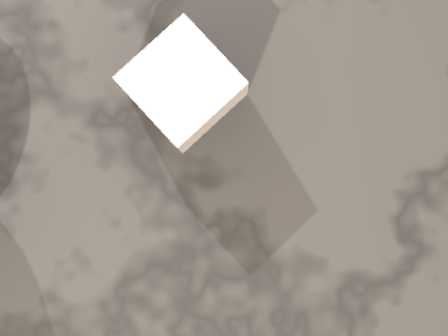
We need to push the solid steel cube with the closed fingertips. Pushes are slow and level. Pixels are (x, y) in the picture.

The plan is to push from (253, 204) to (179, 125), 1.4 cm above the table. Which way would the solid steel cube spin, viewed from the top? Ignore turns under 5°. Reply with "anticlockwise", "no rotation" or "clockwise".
clockwise
